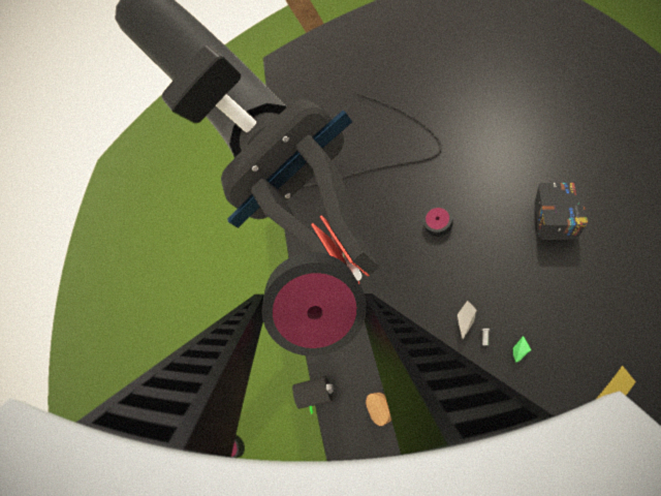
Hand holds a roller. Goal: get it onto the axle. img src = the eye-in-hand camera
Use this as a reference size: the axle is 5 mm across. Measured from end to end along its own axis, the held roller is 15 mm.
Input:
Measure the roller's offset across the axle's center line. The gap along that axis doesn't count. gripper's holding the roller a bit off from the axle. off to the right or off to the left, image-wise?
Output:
to the left
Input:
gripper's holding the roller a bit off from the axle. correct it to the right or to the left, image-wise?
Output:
to the right
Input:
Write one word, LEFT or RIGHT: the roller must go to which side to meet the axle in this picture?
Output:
RIGHT
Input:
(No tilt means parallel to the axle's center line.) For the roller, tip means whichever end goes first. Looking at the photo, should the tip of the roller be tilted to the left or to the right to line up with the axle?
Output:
To the right.
